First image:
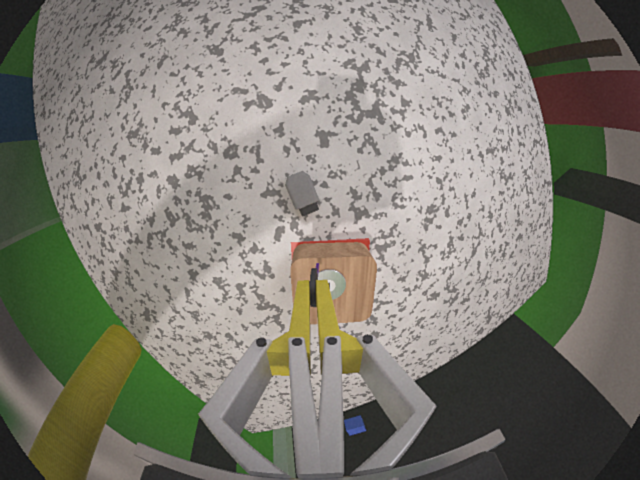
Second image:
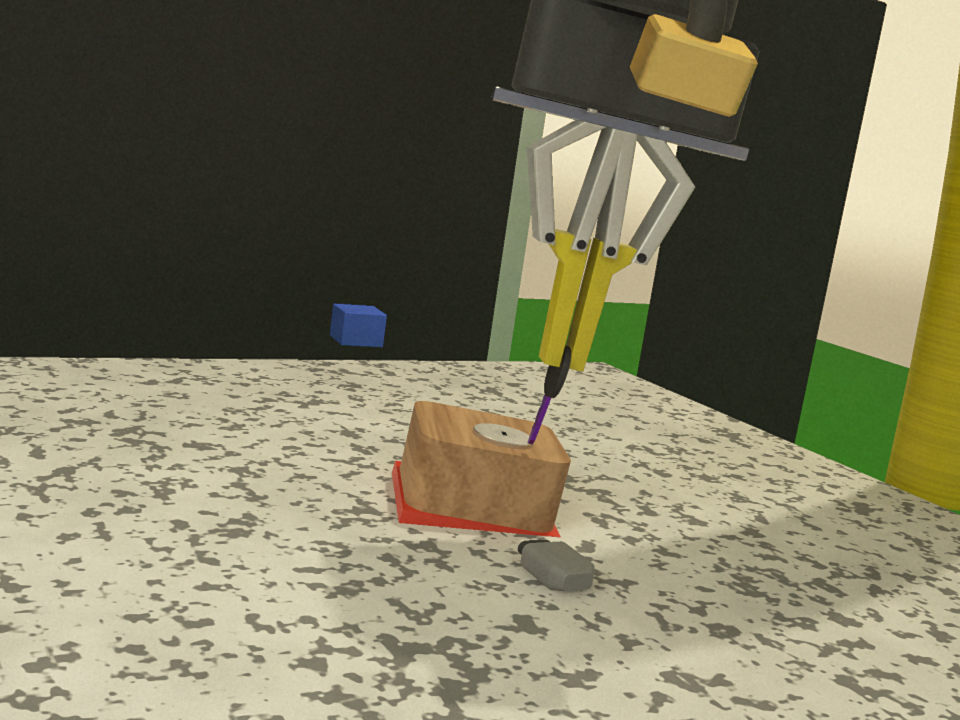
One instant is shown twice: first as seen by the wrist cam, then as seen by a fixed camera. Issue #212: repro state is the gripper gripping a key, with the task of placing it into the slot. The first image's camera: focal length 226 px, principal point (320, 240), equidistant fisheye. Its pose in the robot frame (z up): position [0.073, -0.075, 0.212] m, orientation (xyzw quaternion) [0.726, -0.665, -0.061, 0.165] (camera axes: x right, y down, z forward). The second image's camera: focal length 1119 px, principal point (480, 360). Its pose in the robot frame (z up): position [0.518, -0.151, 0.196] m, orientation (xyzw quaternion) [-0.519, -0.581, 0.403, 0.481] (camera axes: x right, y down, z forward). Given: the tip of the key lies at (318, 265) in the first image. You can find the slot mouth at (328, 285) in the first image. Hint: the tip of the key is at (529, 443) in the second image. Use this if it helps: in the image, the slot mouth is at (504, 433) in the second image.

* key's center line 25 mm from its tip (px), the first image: (315, 278)
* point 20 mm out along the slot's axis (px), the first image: (330, 298)
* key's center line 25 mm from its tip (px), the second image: (547, 396)
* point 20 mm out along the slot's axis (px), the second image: (513, 396)
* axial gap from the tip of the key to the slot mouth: 3.5 mm
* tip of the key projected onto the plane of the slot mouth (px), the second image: (528, 450)
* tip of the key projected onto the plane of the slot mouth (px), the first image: (317, 263)
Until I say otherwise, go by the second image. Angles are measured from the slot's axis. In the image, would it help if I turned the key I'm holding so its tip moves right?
Yes
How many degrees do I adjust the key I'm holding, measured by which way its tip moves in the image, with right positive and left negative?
7°
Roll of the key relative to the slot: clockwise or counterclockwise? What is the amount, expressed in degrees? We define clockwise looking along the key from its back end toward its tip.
Hard to tell from this view: probably between 31 deg clockwise and 4 deg counterclockwise. A closer look or another angle would help.
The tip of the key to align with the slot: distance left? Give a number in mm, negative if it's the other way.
13.4
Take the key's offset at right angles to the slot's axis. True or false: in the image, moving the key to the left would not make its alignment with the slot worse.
True
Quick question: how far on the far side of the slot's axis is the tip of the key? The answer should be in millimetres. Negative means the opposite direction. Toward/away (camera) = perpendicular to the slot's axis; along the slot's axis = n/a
-19.5
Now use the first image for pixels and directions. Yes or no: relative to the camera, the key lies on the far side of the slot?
No
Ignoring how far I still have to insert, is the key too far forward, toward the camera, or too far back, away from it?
It's too far forward.
